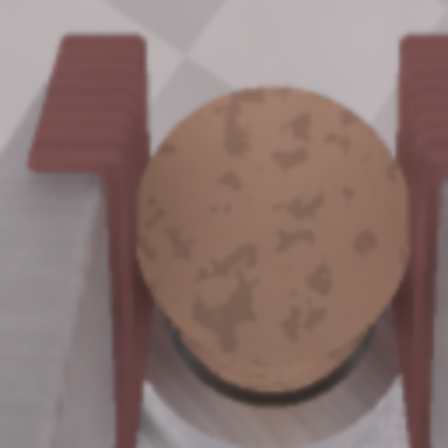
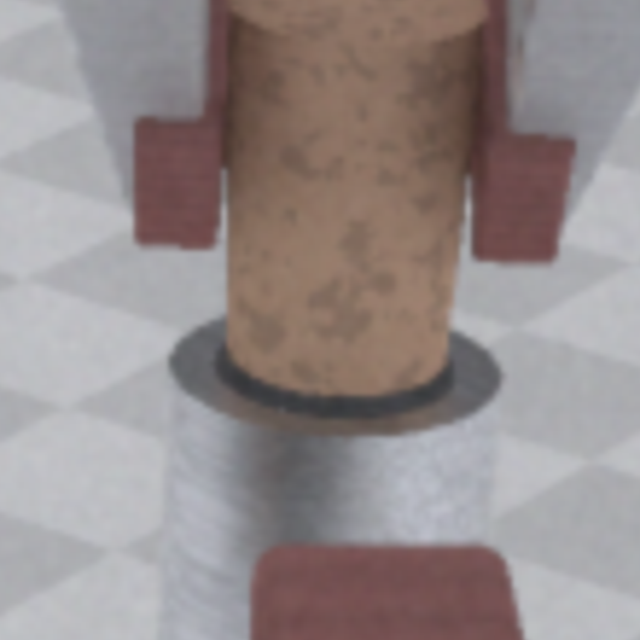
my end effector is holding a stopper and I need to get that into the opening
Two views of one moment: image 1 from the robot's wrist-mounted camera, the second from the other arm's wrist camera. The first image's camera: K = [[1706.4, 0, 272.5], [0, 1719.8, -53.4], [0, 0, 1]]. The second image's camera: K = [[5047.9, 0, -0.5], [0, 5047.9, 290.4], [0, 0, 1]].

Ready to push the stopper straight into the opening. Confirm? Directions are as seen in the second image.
Yes. It's lined up and straight, so slide it straight in.

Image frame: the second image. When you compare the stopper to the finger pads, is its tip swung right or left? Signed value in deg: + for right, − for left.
0
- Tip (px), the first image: (271, 291)
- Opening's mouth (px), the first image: (271, 295)
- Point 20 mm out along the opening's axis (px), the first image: (271, 240)
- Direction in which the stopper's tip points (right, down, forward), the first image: [0.00, 0.36, 0.93]
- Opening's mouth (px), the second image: (335, 368)
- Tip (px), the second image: (336, 351)
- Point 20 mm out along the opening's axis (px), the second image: (351, 76)
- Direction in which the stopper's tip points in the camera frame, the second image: [-0.03, 0.92, 0.39]
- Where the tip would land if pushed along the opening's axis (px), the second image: (335, 368)
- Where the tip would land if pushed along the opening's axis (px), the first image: (271, 293)
